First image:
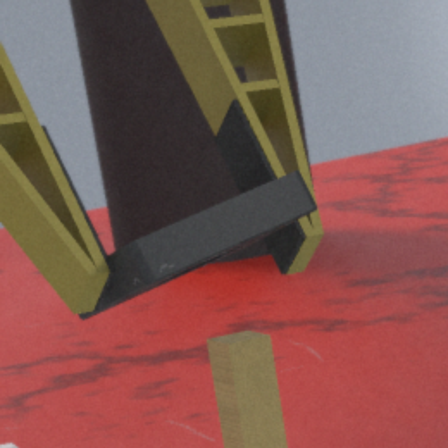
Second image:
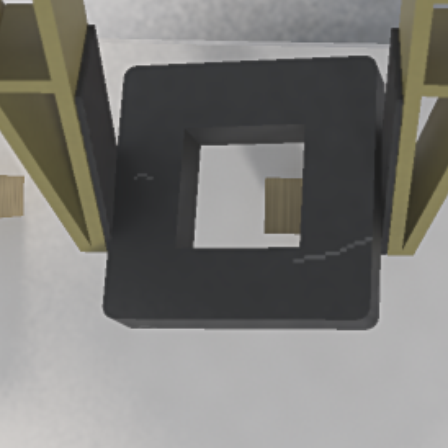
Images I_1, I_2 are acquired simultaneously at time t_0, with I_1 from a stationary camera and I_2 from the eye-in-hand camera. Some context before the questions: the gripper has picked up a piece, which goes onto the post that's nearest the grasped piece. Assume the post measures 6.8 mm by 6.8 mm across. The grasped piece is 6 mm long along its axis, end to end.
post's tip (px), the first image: (238, 337)
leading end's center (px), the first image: (199, 265)
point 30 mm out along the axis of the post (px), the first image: (205, 129)
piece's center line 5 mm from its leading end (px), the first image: (182, 233)
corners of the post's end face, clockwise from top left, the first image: (206, 339), (248, 330), (270, 335), (228, 344)
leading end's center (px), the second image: (254, 201)
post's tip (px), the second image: (292, 206)
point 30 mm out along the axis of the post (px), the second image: (286, 210)
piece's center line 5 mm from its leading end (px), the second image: (243, 188)
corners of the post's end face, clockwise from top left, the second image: (265, 177), (321, 178), (320, 234), (264, 233)
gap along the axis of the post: 11.1 mm
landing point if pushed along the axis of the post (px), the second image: (259, 200)
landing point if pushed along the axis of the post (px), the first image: (211, 342)

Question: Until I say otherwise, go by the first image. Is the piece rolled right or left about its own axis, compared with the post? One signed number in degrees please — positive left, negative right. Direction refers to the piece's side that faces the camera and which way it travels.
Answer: -1

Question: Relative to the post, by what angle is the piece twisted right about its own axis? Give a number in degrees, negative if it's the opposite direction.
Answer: 1

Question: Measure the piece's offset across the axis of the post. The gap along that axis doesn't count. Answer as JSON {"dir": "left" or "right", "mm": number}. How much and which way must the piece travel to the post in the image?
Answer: {"dir": "right", "mm": 3.9}

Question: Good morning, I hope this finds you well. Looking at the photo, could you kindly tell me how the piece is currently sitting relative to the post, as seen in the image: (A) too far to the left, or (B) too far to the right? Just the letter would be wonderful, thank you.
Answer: A

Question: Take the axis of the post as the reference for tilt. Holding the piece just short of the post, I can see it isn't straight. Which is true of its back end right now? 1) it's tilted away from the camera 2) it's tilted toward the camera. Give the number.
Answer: 1

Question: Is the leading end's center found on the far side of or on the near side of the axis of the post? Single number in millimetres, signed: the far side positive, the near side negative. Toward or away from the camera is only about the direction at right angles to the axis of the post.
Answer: -1.2

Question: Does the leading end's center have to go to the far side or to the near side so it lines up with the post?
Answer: far side

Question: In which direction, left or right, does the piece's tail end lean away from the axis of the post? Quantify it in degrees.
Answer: left, 18°

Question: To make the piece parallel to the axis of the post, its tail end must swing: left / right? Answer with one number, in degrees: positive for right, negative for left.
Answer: 18
